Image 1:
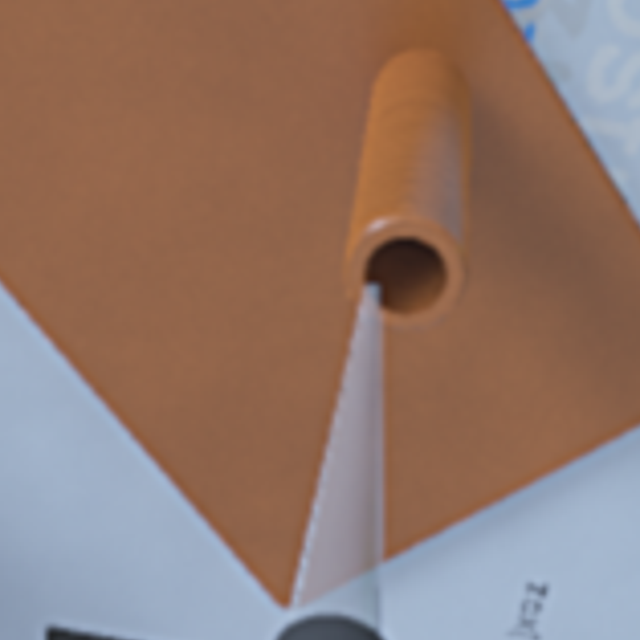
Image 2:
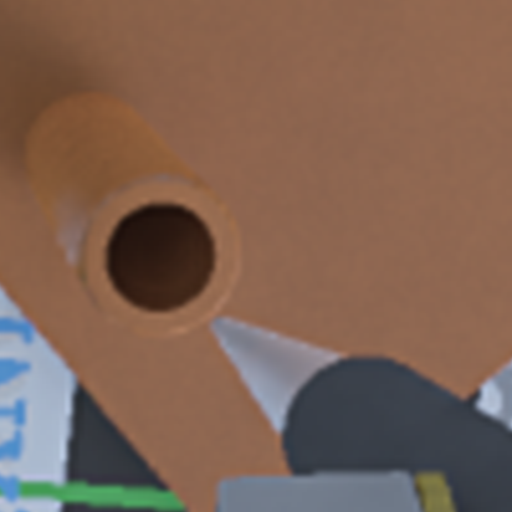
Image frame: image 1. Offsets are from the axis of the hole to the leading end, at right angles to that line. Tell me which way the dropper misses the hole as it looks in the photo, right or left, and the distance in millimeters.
Left, 3.2 millimeters

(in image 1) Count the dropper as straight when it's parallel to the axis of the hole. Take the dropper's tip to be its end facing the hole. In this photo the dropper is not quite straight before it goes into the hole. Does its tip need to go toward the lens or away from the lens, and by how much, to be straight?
Away from the lens, 5°

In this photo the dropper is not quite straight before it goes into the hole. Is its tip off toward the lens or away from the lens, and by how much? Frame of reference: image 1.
Toward the lens, 5°

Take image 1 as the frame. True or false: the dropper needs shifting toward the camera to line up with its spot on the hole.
False

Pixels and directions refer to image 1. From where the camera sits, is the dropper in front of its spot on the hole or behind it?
in front
